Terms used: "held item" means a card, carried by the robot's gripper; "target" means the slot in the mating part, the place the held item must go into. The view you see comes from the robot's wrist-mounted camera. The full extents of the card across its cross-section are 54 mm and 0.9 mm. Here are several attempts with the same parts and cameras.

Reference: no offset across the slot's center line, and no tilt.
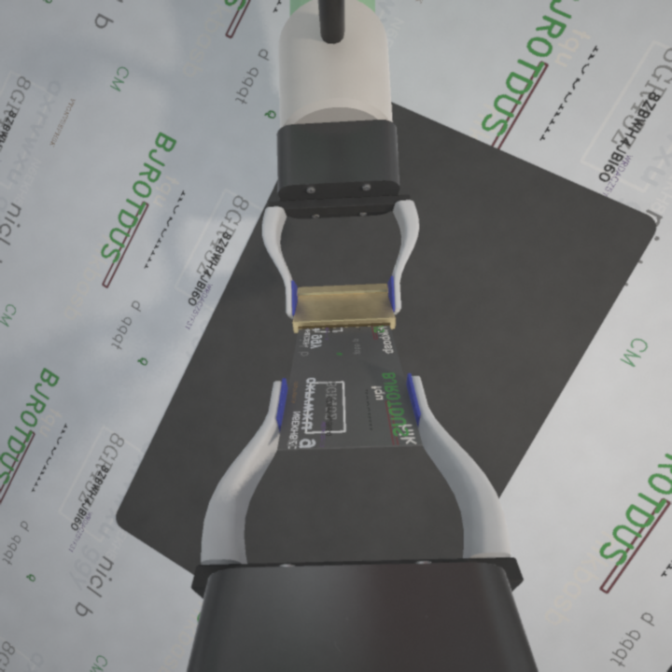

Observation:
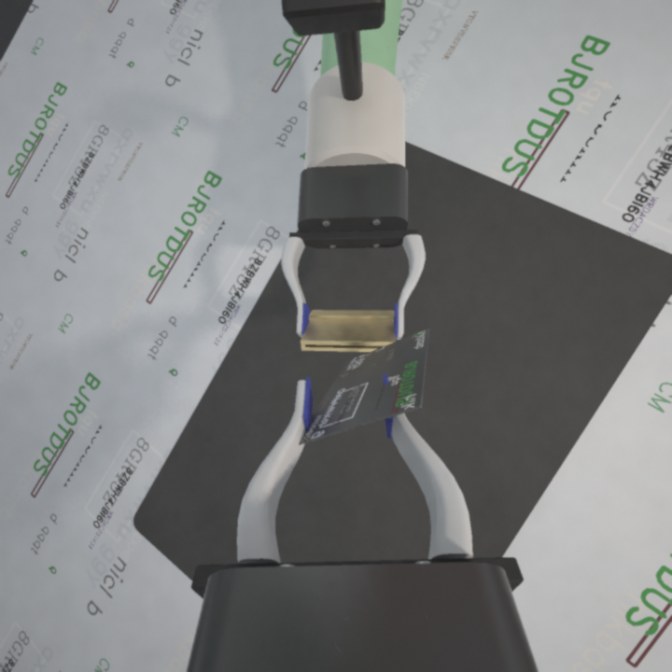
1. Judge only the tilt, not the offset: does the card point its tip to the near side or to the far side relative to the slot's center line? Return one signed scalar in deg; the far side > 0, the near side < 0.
8
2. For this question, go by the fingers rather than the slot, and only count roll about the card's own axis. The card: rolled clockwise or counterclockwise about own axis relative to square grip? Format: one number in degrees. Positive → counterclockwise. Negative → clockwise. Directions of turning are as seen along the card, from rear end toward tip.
26
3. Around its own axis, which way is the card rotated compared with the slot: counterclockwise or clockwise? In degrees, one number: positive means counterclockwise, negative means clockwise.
28
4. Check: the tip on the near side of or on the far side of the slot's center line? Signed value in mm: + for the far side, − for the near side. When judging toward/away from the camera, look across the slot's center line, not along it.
-7
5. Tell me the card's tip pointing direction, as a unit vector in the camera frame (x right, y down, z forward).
[0.29, -0.32, 0.90]
